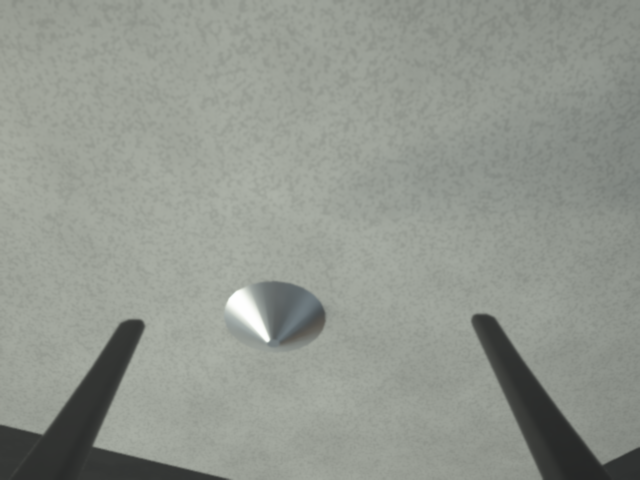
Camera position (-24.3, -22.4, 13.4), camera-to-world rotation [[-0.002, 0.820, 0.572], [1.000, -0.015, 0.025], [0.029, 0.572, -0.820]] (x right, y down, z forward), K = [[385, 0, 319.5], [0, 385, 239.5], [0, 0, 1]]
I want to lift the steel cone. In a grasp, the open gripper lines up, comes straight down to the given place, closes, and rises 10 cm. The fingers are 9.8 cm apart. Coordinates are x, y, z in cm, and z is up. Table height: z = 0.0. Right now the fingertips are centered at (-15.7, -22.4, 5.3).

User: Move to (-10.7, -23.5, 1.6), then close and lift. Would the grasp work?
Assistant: No.
